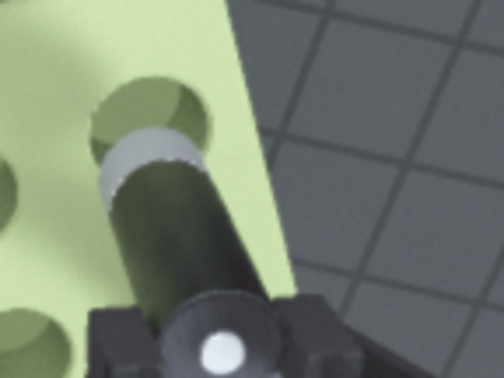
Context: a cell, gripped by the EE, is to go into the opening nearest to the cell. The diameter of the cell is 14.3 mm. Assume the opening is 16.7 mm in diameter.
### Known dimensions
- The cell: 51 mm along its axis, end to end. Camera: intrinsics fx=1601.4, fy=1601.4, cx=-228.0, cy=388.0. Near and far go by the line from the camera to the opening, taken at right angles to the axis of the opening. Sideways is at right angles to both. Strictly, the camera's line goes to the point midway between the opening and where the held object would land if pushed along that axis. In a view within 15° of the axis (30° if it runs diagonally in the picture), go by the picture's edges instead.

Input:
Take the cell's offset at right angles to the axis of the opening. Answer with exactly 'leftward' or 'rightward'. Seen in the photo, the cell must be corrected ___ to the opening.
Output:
rightward
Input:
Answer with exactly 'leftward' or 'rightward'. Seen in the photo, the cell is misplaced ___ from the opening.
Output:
leftward
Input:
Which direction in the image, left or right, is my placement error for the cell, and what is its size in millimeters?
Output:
Left, 2 mm
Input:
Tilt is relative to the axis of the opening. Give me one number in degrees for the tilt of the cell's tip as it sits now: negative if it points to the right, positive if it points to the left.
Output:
-2.5°
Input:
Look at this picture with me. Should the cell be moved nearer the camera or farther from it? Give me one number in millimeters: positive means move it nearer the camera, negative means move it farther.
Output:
+1 mm
